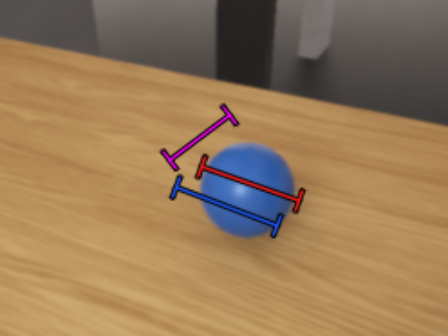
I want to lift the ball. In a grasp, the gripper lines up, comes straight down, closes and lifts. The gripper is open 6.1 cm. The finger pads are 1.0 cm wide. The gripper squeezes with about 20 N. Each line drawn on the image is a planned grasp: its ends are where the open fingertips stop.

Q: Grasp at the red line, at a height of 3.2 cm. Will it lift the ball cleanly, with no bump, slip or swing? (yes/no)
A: yes
